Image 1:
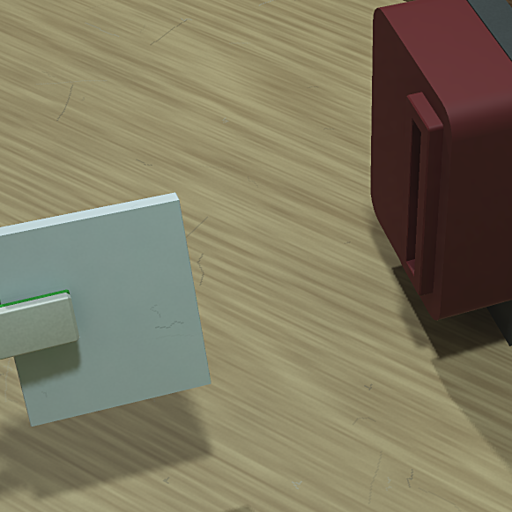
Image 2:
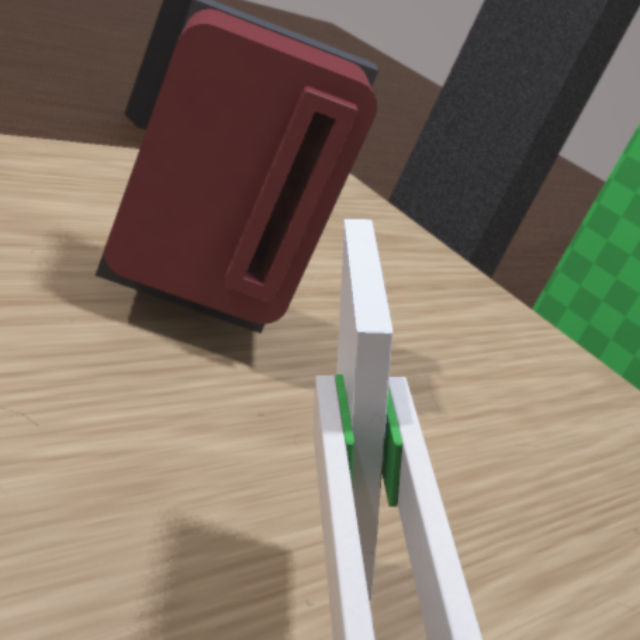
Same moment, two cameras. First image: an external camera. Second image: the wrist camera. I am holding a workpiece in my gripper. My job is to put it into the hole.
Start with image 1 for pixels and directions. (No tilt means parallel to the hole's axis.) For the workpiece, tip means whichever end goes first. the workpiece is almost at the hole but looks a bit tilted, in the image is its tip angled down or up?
its tip is angled down.
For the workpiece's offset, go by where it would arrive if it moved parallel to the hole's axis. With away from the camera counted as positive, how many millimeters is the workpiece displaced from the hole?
-8.8 mm
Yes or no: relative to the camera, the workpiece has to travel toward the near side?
No
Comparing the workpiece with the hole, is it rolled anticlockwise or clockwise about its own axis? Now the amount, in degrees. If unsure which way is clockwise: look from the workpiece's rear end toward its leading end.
21 deg anticlockwise
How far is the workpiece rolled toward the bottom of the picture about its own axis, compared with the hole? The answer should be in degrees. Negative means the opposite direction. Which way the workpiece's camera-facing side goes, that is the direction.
-21
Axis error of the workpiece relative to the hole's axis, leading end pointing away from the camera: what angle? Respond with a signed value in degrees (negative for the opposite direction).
-2
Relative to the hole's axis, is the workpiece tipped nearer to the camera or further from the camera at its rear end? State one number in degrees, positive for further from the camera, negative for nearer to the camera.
2
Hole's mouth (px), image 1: (413, 200)
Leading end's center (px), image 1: (194, 290)
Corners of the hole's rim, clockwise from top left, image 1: (412, 118), (420, 132), (413, 275), (406, 261)
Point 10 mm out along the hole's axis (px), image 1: (378, 208)
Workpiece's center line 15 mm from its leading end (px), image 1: (135, 303)
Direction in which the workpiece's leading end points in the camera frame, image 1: [0.94, -0.21, 0.26]
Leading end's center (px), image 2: (351, 334)
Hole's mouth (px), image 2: (288, 201)
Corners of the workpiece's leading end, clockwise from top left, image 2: (344, 218), (371, 219), (357, 440), (333, 438)
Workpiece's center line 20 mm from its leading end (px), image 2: (356, 386)
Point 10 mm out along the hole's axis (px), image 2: (289, 215)
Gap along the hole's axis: 6.50 cm
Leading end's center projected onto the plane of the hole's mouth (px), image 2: (330, 217)
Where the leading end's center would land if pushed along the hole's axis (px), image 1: (430, 230)
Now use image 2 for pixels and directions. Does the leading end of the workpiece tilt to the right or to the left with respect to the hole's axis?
Right
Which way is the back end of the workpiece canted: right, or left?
It's canted left.
